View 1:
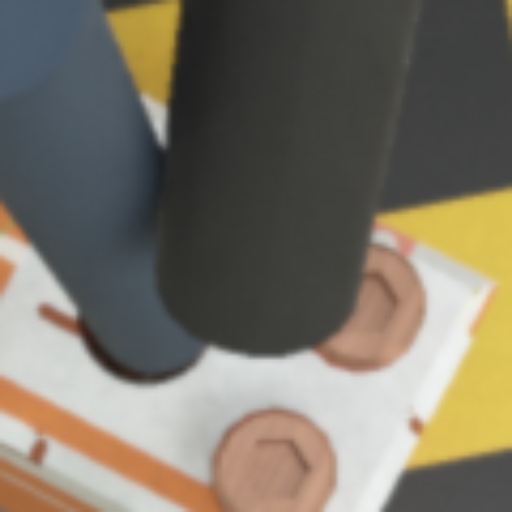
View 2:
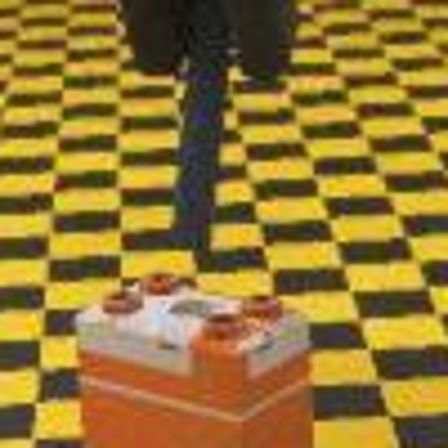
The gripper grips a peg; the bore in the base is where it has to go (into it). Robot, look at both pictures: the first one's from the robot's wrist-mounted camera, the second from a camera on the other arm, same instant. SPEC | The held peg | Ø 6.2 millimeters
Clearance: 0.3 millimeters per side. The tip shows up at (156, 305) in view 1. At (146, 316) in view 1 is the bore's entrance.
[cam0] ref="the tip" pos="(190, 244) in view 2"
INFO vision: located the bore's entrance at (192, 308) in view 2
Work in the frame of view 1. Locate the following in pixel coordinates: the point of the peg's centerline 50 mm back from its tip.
(22, 67)
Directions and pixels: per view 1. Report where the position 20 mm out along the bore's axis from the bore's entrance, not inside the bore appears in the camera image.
(168, 221)
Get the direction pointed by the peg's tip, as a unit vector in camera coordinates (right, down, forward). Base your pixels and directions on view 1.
[0.15, -0.07, 0.99]
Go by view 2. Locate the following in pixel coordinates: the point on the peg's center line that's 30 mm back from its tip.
(210, 46)
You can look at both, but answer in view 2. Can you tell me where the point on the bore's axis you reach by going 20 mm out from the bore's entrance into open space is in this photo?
(185, 179)
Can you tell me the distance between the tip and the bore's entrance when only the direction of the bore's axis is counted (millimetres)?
9.5 mm
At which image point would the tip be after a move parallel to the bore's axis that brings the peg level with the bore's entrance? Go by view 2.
(193, 304)
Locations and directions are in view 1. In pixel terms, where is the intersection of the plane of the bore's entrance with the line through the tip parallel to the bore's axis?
(146, 345)
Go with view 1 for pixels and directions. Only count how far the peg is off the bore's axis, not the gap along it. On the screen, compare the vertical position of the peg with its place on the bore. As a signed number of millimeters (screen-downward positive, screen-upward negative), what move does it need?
-1.4 mm
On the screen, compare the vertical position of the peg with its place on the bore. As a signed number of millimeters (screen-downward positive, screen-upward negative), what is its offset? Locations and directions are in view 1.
+1.4 mm
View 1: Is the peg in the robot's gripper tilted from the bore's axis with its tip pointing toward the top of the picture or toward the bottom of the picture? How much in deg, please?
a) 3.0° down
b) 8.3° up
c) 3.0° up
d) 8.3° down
c
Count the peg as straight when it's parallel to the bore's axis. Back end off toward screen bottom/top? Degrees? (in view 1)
Toward screen bottom, 3.0°
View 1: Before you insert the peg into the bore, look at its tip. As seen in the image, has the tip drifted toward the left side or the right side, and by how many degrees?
The right side, 7.8 degrees
